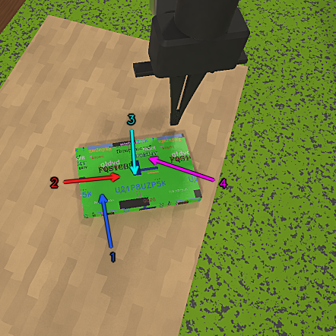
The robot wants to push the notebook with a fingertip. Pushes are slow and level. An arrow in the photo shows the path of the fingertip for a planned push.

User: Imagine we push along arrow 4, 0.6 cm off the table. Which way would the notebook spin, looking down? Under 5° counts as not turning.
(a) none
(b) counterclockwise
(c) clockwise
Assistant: b
